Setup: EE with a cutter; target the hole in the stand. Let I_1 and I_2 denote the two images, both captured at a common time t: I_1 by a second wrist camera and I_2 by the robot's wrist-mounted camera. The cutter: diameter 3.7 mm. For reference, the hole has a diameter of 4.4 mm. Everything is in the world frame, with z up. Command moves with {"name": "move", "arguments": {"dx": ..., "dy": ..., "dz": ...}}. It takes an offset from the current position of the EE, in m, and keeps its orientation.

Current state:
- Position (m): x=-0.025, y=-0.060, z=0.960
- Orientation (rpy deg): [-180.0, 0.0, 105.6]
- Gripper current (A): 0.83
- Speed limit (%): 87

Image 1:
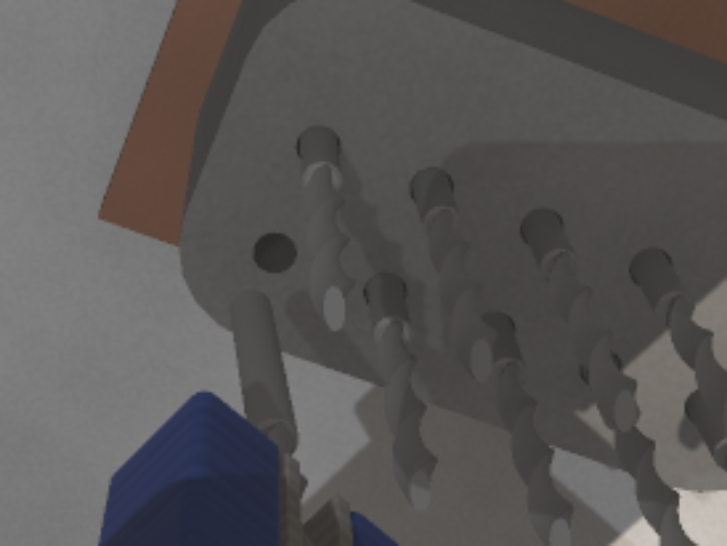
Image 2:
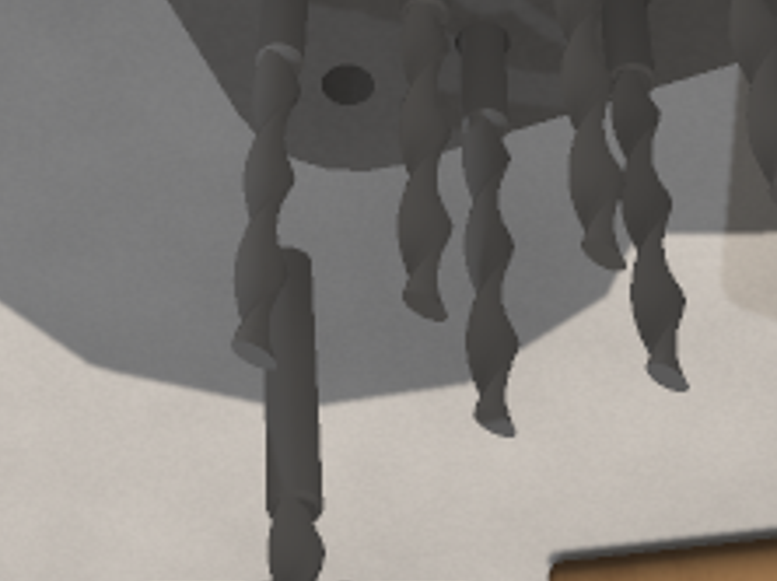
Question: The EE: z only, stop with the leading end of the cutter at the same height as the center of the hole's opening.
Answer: {"name": "move", "arguments": {"dx": 0.000, "dy": 0.000, "dz": -0.021}}
